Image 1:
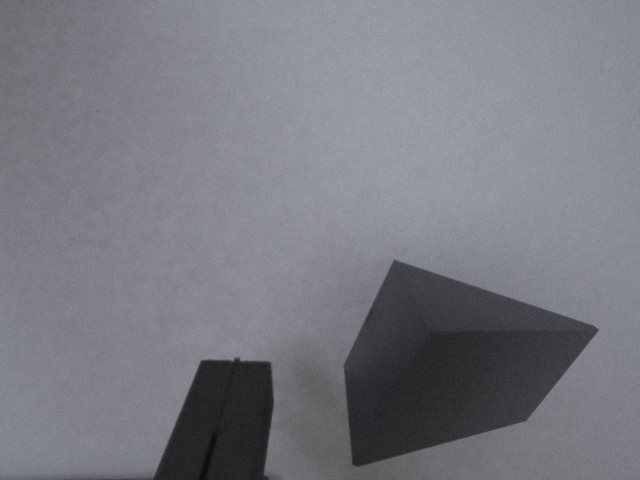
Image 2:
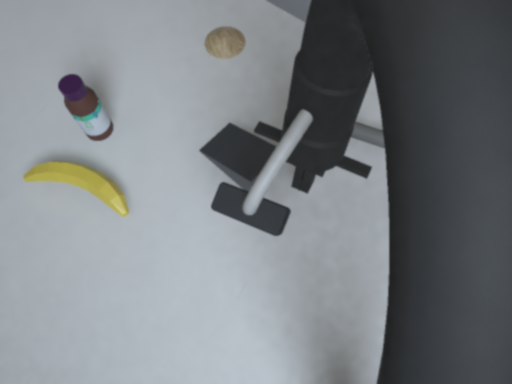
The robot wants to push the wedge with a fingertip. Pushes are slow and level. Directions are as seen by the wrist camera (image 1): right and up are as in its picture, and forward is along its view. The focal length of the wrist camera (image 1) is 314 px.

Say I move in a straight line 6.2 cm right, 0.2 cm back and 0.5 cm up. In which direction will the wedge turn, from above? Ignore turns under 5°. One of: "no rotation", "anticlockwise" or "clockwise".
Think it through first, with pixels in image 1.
The push goes from [240, 378] to [434, 366].
In image 1, it goes mostly right.
The center of mass is at [450, 362]. Projected to the push's height, it's at [475, 410].
The push's line passes above the center of mass.
Pushing right, above the center of mass, turns it clockwise.
Answer: clockwise
